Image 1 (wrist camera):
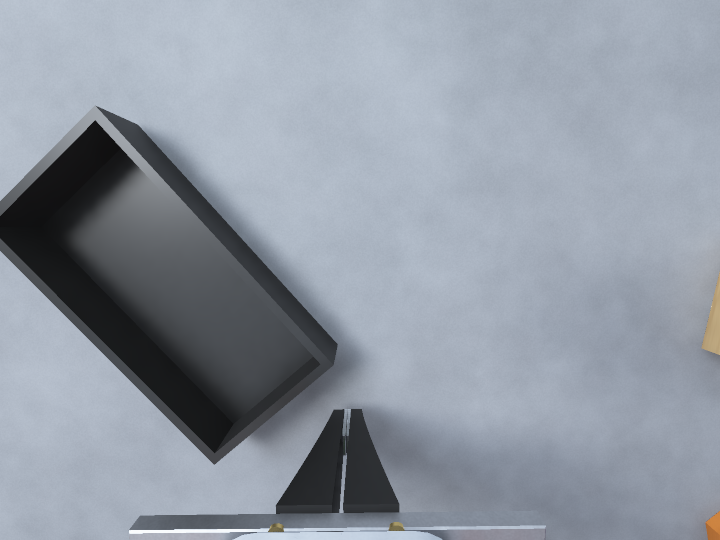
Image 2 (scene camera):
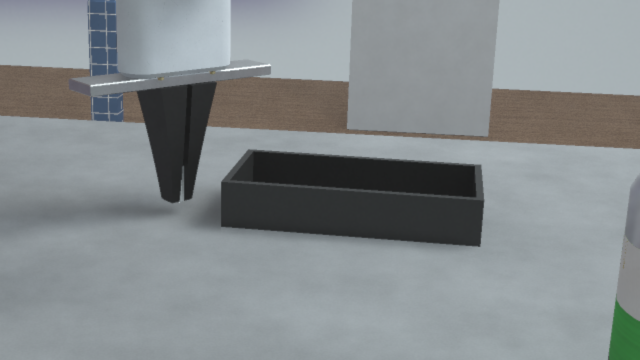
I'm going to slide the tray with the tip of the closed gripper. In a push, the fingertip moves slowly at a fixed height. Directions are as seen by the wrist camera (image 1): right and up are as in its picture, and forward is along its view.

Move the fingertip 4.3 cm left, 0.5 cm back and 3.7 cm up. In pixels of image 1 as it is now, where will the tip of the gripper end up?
(259, 346)

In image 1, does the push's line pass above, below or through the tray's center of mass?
Through it

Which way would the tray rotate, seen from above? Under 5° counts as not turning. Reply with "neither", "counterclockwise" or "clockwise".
neither
